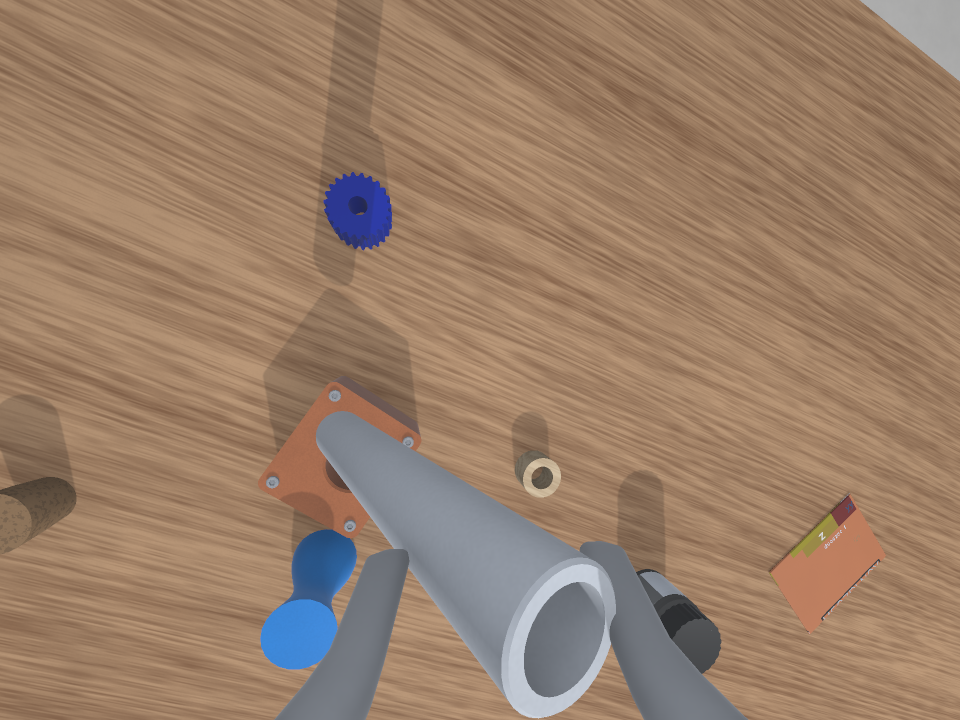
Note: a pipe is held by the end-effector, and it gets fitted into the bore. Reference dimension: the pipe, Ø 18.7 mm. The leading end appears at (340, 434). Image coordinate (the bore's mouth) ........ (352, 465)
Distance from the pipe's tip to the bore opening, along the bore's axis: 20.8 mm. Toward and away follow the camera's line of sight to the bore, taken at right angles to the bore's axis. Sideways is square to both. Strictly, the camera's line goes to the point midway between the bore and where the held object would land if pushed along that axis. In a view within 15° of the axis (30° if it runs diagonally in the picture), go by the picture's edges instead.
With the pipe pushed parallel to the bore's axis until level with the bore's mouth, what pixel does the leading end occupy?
(347, 423)
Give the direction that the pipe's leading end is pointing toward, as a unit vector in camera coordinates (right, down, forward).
[-0.52, -0.03, 0.85]
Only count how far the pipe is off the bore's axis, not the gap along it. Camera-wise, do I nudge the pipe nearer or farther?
farther
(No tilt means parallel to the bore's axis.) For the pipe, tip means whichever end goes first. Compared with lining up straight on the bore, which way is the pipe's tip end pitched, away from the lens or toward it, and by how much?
Away from the lens, 9°
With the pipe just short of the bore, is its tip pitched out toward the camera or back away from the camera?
Back away from the camera
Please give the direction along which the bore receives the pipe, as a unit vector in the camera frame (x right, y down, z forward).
[-0.20, -0.05, 0.98]
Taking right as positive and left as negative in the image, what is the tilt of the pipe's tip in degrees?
-17°
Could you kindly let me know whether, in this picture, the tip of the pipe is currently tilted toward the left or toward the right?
The tip is tilted toward the left.
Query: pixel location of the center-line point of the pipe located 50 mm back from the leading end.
(378, 468)
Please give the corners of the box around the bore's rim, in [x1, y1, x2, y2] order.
[325, 439, 379, 490]
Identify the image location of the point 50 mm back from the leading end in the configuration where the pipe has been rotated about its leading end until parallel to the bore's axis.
(314, 477)
